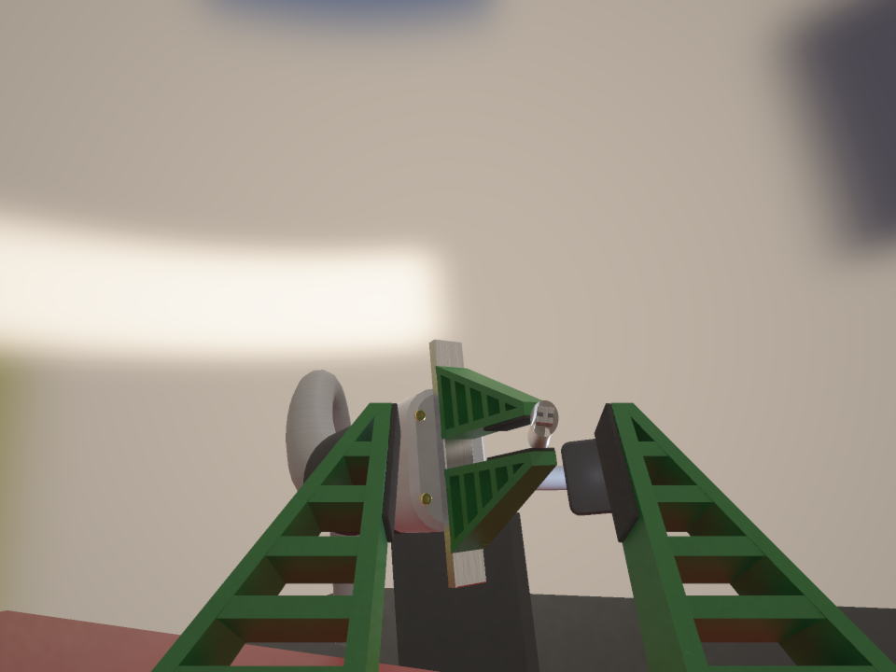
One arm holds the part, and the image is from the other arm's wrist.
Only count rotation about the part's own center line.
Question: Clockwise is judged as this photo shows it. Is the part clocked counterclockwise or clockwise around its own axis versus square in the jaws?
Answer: clockwise

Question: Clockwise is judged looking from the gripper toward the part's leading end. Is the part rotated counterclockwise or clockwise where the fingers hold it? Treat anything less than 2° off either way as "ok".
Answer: counterclockwise

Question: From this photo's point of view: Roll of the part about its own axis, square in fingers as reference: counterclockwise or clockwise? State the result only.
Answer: clockwise
